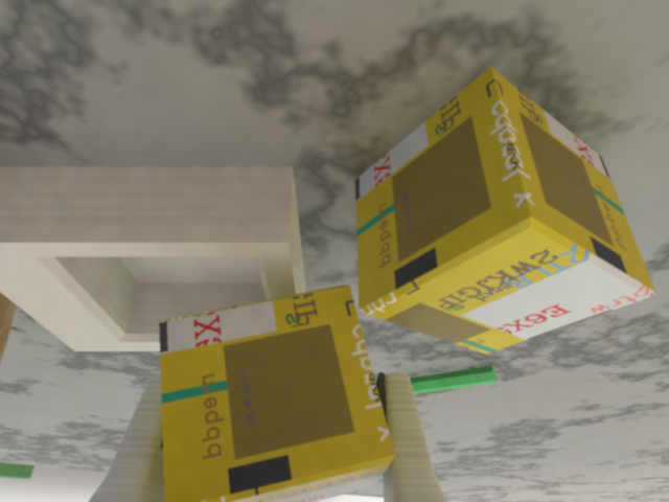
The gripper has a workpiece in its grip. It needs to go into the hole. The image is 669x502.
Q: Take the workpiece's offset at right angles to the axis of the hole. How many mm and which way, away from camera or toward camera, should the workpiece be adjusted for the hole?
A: 12.0 mm away from the camera.
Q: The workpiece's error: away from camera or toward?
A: Toward the camera.
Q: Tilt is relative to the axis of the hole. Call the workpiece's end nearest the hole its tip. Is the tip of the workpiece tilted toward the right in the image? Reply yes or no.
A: no
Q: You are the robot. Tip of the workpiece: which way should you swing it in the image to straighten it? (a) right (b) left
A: a
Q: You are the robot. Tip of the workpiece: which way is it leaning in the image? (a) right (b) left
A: b
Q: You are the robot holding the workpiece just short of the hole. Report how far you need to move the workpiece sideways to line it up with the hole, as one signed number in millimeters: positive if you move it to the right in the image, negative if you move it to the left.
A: -23.1 mm
